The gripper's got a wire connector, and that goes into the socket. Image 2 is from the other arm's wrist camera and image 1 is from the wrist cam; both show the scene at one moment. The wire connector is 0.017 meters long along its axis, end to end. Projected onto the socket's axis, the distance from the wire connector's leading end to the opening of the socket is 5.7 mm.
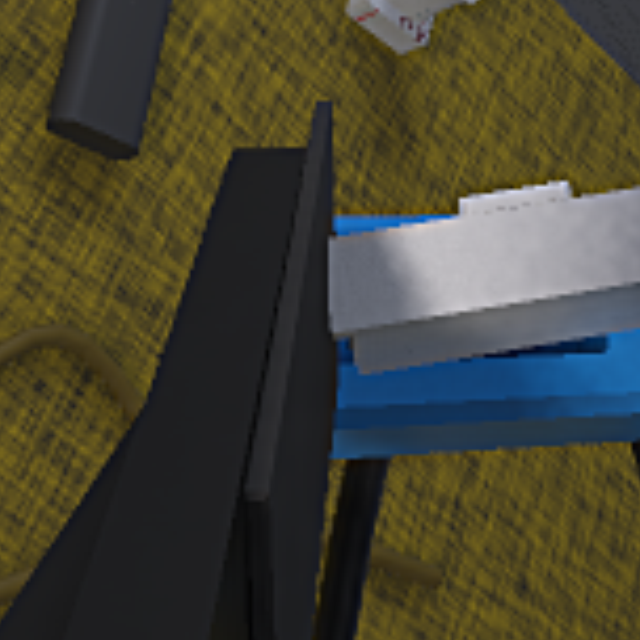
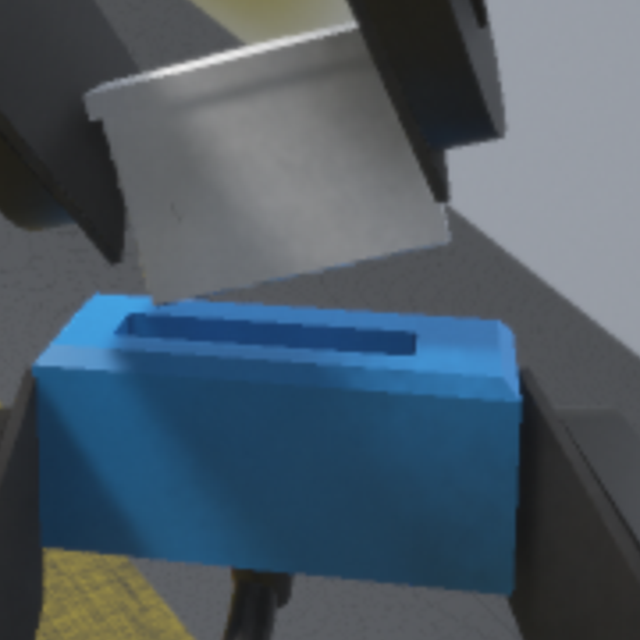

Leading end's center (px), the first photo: [515, 311]
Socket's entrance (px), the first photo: [455, 320]
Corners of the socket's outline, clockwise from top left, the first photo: [296, 288], [599, 278], [610, 352], [299, 366]
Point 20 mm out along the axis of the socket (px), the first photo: [539, 249]
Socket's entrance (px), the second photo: [265, 333]
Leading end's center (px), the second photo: [301, 267]
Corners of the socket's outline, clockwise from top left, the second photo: [128, 312], [417, 332], [415, 356], [111, 335]
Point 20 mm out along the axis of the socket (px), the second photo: [268, 80]
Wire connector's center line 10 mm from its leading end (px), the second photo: [268, 142]
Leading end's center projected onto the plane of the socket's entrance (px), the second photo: [300, 339]
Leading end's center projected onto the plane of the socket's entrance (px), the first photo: [493, 329]
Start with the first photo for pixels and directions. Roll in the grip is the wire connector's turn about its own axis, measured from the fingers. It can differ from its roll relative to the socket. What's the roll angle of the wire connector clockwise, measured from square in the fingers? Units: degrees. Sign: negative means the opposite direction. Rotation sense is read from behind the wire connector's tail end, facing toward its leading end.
-8
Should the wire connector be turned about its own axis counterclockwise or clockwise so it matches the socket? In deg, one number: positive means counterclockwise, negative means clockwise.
-4
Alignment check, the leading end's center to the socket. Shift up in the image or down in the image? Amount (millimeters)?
0.4 mm up
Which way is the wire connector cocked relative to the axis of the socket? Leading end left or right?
Right
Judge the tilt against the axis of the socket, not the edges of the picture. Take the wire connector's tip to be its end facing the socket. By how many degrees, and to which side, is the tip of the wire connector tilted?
15° to the right
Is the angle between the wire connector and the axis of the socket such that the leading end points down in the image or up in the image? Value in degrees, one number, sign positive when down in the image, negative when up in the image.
-1
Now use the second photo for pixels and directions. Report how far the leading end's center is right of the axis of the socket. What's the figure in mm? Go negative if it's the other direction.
2.7
